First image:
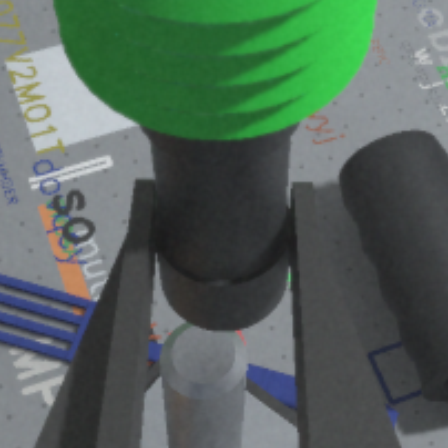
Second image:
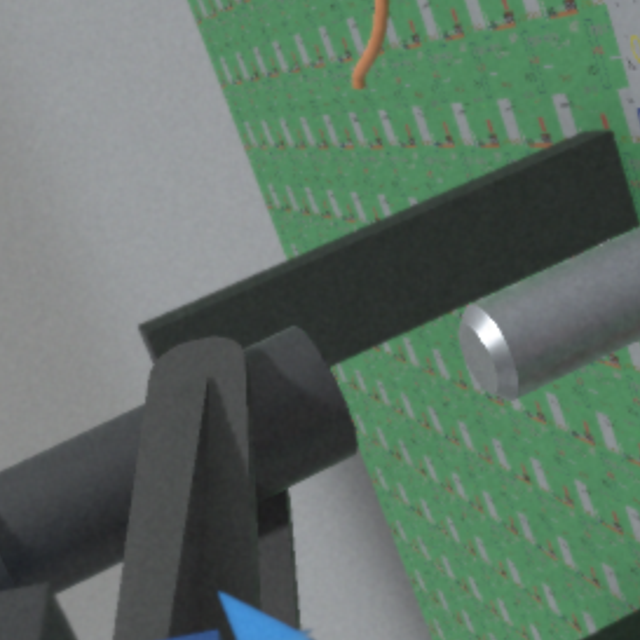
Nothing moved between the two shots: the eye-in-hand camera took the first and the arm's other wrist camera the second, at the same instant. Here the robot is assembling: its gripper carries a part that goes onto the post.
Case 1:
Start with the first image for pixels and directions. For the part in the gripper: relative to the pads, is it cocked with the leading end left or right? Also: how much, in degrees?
1° right

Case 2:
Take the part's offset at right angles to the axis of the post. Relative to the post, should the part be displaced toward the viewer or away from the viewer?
Toward the viewer

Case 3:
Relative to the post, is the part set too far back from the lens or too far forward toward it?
Too far back from the lens, 3 mm.

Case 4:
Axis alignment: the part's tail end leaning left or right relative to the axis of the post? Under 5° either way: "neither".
neither

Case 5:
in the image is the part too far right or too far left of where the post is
too far right
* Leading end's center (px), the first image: (224, 274)
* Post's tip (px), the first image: (203, 353)
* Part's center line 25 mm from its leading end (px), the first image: (221, 173)
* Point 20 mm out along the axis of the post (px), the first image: (202, 291)
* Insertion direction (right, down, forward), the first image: [-0.07, 0.51, 0.86]
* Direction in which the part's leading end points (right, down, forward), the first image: [-0.05, 0.51, 0.86]
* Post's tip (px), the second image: (477, 359)
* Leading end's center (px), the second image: (325, 390)
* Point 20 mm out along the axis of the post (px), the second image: (328, 428)
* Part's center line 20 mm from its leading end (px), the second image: (170, 464)
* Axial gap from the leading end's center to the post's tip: 18 mm
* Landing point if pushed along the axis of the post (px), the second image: (460, 327)
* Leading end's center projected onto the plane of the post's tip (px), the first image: (223, 332)

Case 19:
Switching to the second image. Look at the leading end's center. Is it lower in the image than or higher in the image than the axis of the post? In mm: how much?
4 mm higher
